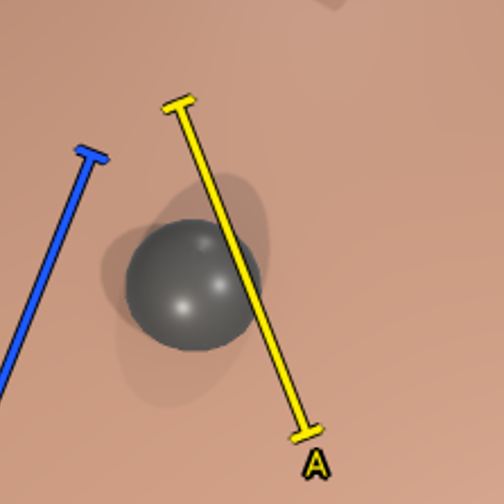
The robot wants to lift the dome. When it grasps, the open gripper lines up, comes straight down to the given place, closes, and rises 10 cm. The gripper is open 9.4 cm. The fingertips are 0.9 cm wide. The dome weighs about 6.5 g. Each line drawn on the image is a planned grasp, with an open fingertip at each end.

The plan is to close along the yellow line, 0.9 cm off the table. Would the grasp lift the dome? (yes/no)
no
